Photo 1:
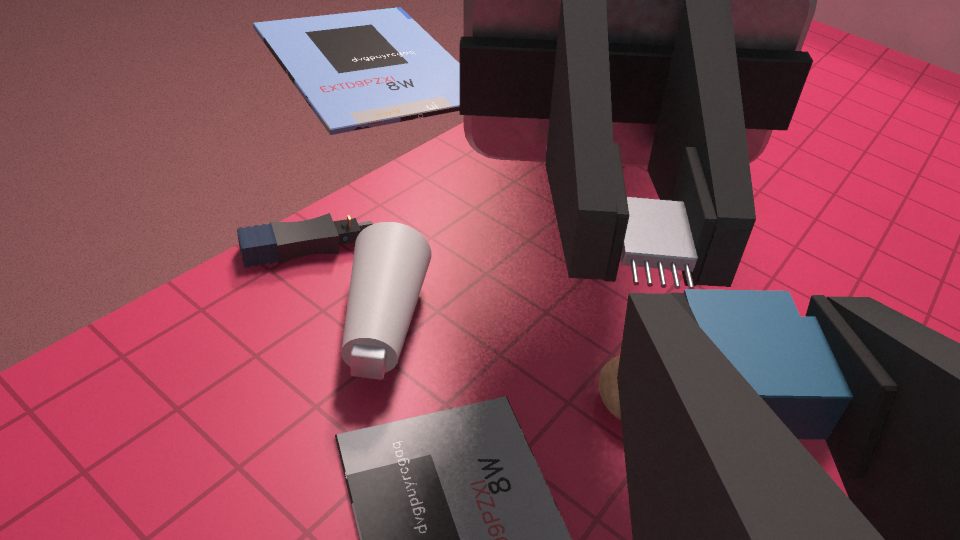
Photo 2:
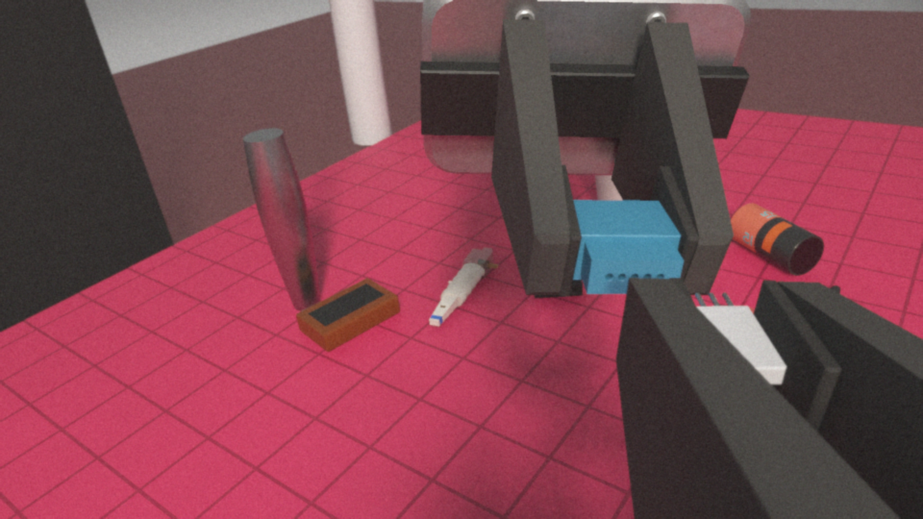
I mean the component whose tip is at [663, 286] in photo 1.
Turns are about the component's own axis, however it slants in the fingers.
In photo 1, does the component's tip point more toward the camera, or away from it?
Toward
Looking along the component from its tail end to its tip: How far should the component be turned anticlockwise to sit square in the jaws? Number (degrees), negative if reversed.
-3
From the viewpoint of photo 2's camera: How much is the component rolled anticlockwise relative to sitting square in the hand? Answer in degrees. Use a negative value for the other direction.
+3
